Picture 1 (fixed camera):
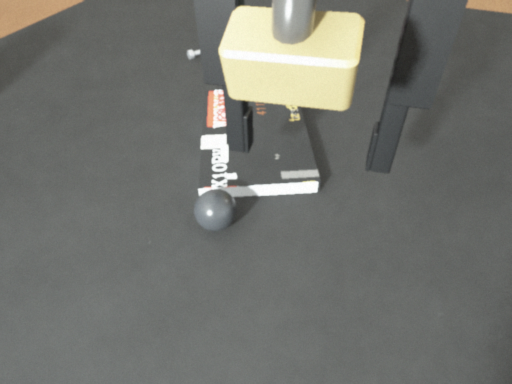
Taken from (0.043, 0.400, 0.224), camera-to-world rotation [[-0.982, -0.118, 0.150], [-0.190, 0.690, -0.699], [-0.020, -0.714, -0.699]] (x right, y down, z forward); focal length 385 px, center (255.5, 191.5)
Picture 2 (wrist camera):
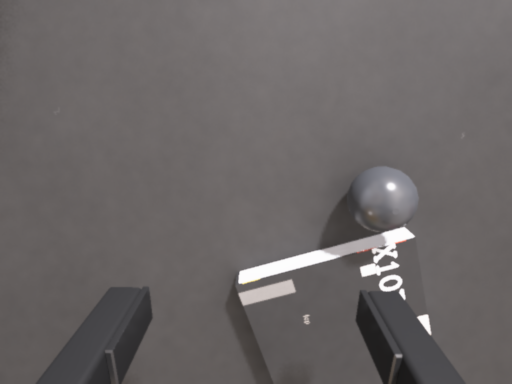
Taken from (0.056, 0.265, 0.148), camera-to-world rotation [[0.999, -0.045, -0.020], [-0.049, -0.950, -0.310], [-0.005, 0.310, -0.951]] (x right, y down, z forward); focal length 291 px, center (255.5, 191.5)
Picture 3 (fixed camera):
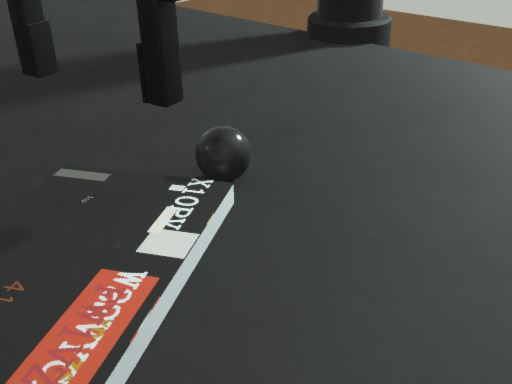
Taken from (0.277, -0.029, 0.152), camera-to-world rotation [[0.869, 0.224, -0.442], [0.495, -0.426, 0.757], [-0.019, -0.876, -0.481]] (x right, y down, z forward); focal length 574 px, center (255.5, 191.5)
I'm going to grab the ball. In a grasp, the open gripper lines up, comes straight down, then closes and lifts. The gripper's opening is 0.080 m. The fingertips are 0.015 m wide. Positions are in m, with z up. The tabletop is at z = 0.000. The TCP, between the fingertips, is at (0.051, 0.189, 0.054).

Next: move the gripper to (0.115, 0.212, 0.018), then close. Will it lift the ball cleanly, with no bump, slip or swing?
Yes.

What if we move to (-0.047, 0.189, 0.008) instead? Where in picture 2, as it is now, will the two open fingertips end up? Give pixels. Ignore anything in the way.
(1, 252) and (148, 254)

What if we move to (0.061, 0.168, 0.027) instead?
(196, 300) and (356, 302)

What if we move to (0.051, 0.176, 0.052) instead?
(158, 324) and (353, 327)

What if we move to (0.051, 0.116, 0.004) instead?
(197, 344) and (324, 346)

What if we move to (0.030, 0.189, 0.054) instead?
(98, 304) and (303, 307)

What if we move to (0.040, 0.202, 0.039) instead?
(133, 253) and (321, 255)

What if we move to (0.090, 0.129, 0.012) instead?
(258, 336) and (395, 338)
